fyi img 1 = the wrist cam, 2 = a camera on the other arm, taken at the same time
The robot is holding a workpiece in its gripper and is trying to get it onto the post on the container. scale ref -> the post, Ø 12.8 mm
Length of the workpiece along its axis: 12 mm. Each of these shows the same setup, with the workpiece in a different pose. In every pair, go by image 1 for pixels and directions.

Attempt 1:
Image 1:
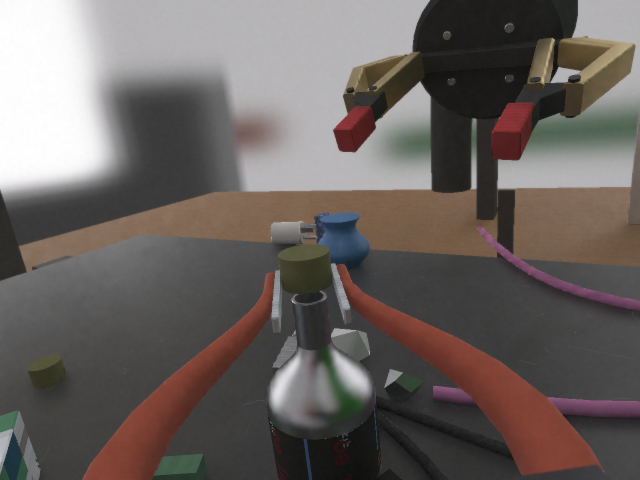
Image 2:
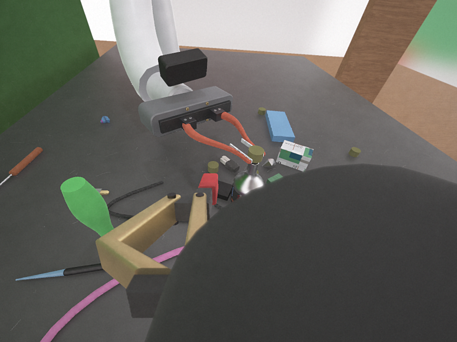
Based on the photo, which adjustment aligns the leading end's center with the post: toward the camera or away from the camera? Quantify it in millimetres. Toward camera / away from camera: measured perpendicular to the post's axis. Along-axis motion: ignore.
0.0 mm

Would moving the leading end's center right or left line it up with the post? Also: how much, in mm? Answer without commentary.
0.0 mm

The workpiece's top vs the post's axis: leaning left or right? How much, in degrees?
0 degrees

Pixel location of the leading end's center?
(307, 284)

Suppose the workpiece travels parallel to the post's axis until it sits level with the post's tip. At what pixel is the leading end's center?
(309, 296)

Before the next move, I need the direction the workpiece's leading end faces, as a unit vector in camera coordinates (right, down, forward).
[0.10, 0.96, 0.28]

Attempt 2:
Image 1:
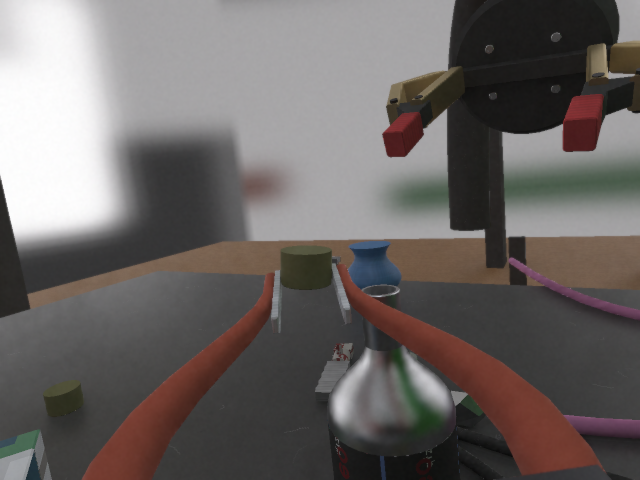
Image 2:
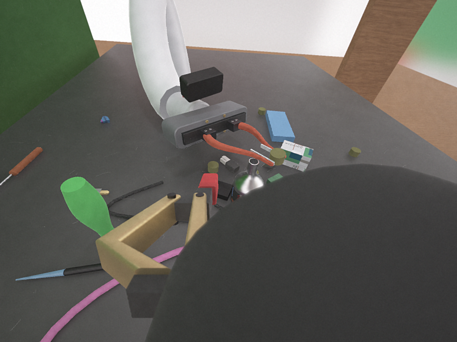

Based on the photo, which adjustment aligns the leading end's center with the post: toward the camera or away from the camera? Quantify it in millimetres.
13.6 mm toward

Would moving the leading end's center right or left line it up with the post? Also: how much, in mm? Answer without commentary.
24.3 mm right

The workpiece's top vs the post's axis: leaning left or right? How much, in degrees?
6 degrees right

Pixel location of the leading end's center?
(306, 283)

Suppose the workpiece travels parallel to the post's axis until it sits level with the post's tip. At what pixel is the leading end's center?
(306, 286)

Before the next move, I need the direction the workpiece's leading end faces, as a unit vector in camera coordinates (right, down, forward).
[0.00, 0.99, 0.16]
